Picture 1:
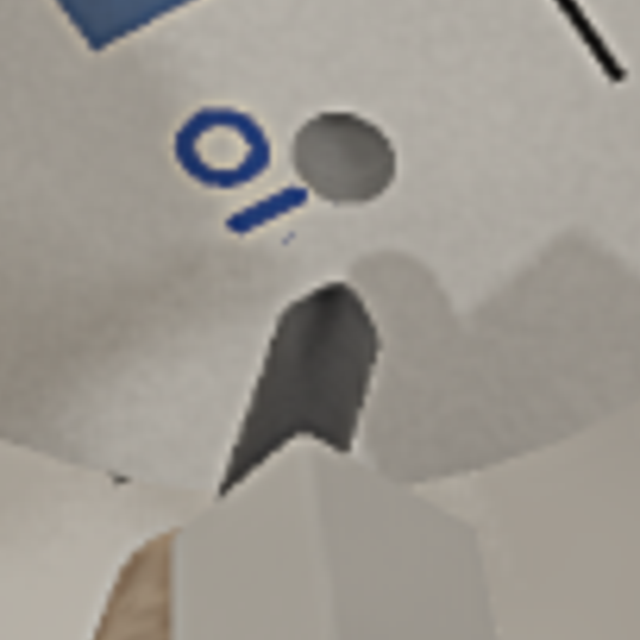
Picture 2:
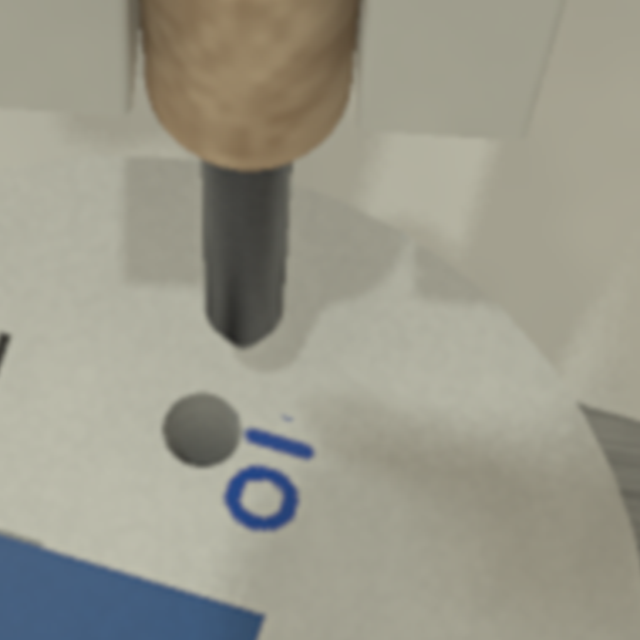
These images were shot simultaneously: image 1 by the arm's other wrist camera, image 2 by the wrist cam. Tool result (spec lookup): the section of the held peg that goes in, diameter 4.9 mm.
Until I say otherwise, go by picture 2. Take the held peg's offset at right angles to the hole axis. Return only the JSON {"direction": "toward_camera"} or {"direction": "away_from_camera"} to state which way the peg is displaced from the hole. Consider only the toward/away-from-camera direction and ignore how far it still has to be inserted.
{"direction": "away_from_camera"}
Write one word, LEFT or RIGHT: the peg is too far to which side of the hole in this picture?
RIGHT
